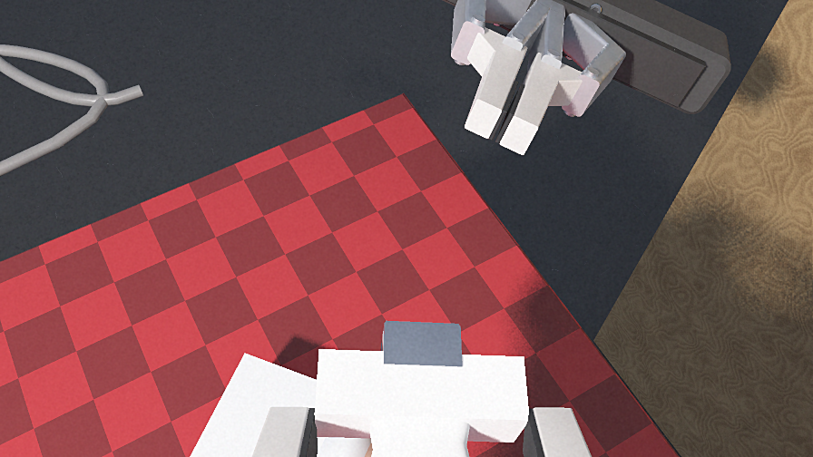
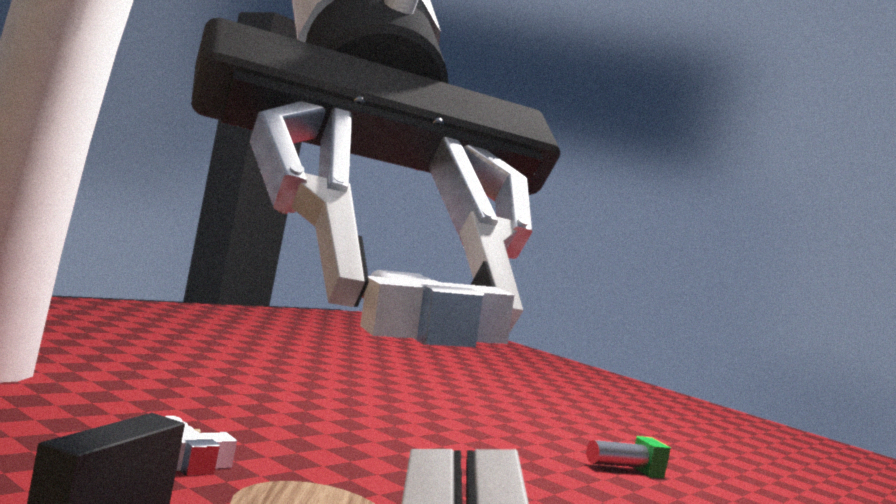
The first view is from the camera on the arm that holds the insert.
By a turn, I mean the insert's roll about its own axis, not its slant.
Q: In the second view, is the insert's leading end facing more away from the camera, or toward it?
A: toward
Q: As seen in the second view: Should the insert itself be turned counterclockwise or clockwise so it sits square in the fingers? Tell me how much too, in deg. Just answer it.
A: clockwise, 5 deg
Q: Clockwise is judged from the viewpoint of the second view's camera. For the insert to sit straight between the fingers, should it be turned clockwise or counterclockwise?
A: clockwise
